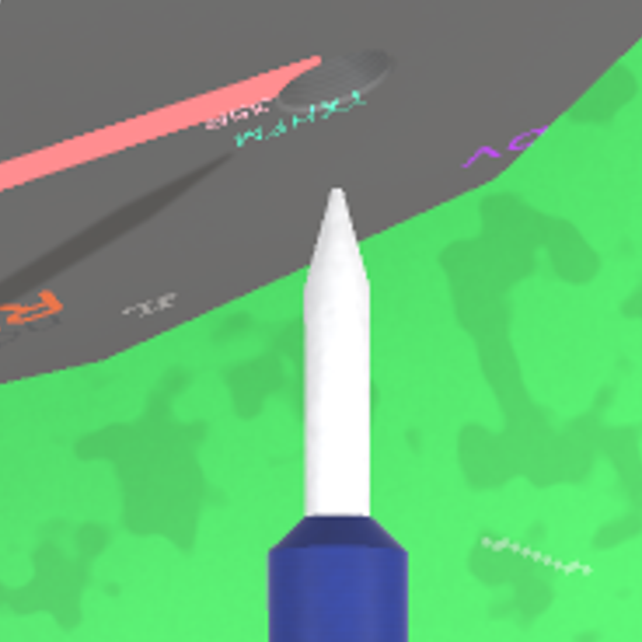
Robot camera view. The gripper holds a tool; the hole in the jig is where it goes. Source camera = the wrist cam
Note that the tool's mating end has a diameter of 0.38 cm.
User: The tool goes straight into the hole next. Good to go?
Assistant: No. Swing the tool's back end 18.3 deg right, pivoting on its leading end. Shift the tool 1.9 mm right. Then push it straight in.
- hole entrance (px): (335, 82)
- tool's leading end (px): (336, 189)
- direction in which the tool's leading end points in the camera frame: [0.00, -1.00, -0.03]

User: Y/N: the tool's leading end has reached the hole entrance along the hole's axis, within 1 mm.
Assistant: no
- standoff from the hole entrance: 5.4 mm
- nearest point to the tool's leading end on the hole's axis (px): (365, 173)
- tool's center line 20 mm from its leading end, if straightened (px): (446, 519)
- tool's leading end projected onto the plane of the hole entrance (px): (307, 100)
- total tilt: 18.4 deg
